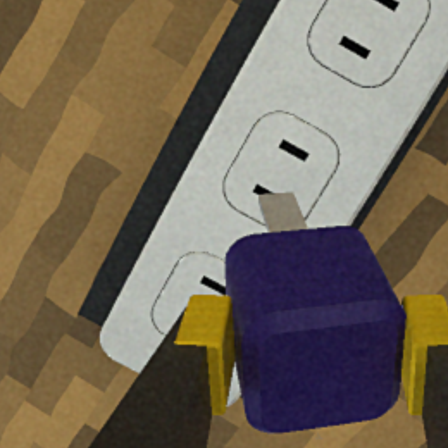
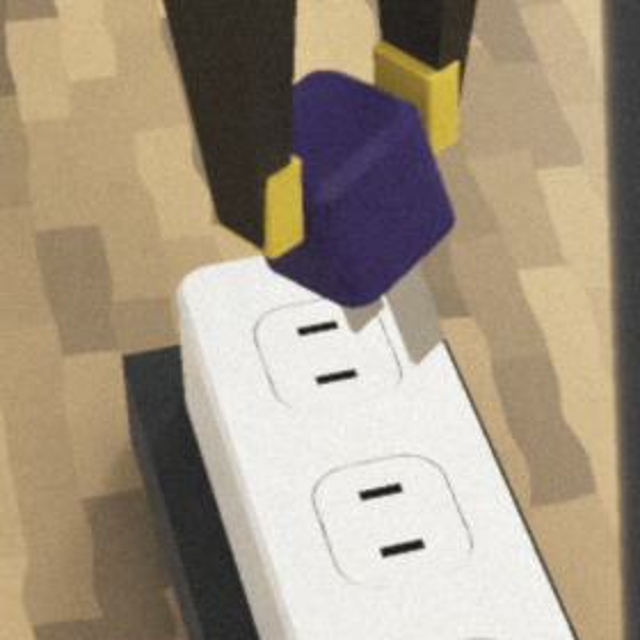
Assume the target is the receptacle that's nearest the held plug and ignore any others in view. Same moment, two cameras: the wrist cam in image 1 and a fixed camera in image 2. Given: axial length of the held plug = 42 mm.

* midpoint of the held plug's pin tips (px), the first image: [275, 226]
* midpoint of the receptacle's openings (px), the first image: [280, 172]
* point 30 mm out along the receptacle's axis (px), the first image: [273, 219]
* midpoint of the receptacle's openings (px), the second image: [391, 519]
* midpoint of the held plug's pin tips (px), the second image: [398, 335]
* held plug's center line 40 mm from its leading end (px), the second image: [321, 137]
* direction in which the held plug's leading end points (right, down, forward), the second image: [0.23, 0.73, 0.64]
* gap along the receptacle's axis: 41.8 mm
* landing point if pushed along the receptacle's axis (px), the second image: [400, 533]
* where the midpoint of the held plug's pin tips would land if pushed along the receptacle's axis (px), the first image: [284, 160]
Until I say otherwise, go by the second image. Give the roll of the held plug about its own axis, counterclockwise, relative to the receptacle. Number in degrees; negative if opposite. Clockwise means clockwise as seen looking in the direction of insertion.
+30
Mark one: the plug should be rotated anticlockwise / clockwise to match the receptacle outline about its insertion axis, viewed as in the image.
clockwise
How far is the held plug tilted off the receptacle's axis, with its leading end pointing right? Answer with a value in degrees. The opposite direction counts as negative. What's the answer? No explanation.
+15
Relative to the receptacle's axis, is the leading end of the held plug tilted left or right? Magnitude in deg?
right, 15°
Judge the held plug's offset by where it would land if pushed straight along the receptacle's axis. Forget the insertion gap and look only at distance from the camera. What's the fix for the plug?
Move it away from the camera.
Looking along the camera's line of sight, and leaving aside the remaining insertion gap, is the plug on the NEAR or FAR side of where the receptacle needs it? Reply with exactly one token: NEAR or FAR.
NEAR
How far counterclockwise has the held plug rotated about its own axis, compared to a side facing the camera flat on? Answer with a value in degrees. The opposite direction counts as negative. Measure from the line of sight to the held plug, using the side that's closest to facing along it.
+31
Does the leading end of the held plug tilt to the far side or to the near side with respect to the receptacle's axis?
far side
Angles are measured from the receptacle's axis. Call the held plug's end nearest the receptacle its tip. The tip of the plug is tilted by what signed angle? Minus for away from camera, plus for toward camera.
-3°
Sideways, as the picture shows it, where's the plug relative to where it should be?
Too far right
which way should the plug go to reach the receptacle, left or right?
left
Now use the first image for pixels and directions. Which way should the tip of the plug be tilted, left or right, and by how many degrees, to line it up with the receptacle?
Right, 14 degrees
